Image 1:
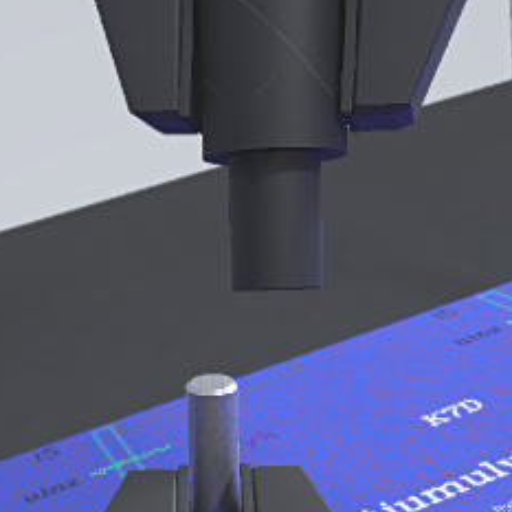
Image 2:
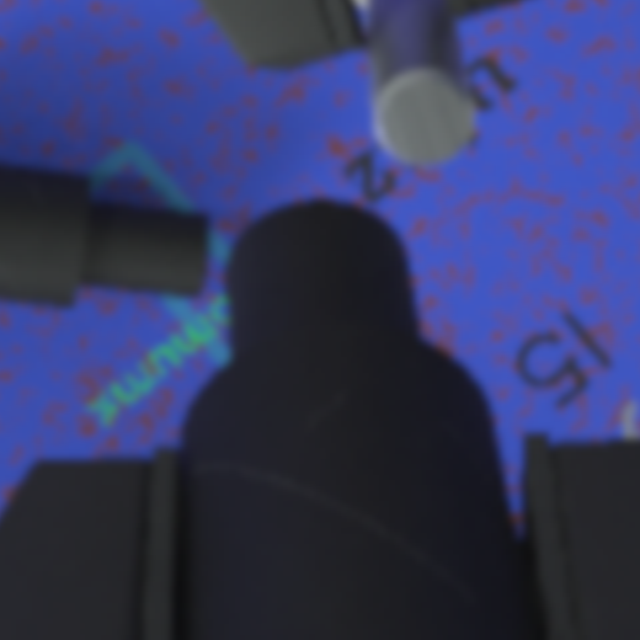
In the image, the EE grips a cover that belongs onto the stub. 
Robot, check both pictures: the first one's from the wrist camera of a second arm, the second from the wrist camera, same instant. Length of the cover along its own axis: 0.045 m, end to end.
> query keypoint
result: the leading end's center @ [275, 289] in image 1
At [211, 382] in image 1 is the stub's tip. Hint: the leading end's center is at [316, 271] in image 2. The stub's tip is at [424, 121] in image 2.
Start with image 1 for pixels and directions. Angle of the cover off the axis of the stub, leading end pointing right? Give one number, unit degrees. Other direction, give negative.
0
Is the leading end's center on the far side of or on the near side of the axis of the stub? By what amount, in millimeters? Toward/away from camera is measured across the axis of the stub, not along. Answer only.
4.4 mm to the far side
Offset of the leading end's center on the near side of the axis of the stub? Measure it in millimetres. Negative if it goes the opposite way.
-4.4
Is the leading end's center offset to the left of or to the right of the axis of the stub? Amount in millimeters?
8.9 mm right
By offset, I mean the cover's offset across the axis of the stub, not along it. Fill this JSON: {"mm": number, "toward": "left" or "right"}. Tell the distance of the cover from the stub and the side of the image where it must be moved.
{"mm": 8.9, "toward": "left"}
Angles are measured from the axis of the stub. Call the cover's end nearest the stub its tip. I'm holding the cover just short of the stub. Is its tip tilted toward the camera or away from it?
Toward the camera.
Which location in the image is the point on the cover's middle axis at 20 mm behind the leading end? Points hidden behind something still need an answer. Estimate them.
[273, 138]
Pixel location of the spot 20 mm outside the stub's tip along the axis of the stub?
[207, 237]
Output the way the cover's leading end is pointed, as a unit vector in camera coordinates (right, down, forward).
[0.03, 0.99, 0.14]
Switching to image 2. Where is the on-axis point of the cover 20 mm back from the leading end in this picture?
[340, 476]
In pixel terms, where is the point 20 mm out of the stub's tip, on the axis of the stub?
[438, 223]
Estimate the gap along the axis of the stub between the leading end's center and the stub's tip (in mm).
11.5
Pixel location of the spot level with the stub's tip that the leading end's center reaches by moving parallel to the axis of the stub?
[317, 210]
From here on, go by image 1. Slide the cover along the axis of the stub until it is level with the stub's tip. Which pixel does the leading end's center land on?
[276, 369]
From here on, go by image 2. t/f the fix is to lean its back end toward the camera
true
